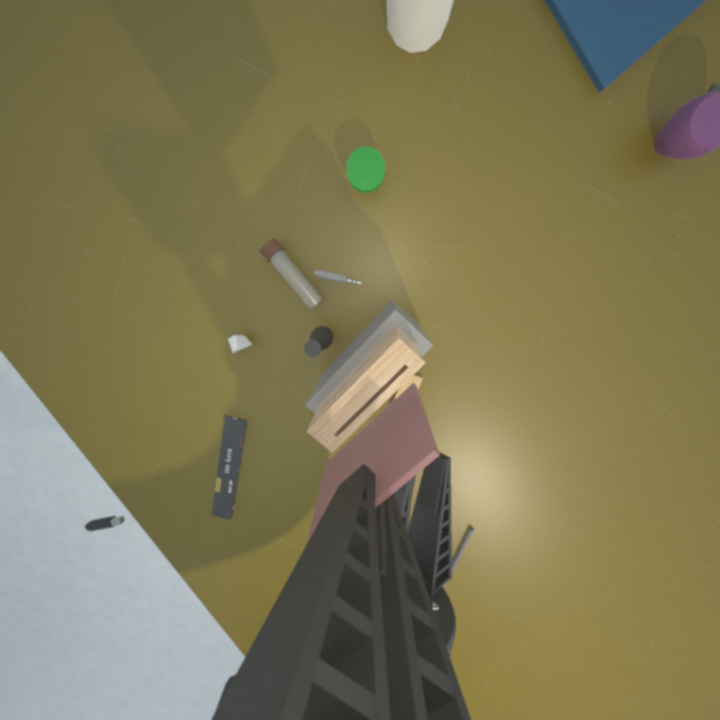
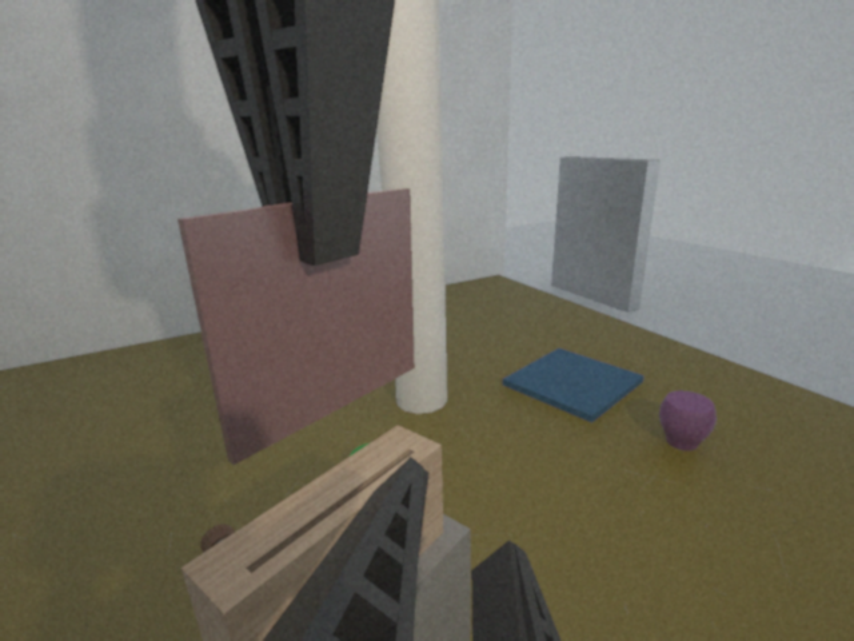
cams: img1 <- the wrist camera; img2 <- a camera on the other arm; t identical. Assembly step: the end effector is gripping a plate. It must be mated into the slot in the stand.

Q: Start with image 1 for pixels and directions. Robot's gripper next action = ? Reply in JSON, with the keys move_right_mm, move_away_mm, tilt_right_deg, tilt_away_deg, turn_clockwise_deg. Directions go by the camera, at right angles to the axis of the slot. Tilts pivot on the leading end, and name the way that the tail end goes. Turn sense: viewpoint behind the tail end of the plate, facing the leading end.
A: {"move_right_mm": -1.0, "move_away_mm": 1.4, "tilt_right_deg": -1, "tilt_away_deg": -1, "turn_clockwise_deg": -1}
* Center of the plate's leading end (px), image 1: (369, 426)
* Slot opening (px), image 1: (369, 402)
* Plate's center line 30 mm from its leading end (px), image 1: (368, 460)
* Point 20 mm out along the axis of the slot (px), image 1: (368, 416)
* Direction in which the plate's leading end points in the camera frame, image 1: [0.05, -0.30, 0.95]
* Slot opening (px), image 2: (343, 501)
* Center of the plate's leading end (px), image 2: (336, 407)
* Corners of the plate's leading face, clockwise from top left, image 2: (229, 461), (408, 366), (414, 369), (234, 465)
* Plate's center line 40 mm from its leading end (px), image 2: (323, 277)
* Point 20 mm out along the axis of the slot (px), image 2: (336, 448)
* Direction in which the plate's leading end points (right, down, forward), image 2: [0.00, 0.92, 0.39]
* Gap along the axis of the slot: 0.0334 m
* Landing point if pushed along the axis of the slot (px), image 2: (347, 497)
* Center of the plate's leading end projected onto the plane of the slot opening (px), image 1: (371, 400)
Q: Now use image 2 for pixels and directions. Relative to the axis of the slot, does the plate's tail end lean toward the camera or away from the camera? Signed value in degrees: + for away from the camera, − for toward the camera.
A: -1
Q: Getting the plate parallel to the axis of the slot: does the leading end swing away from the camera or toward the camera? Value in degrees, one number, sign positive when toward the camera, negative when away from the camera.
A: +1
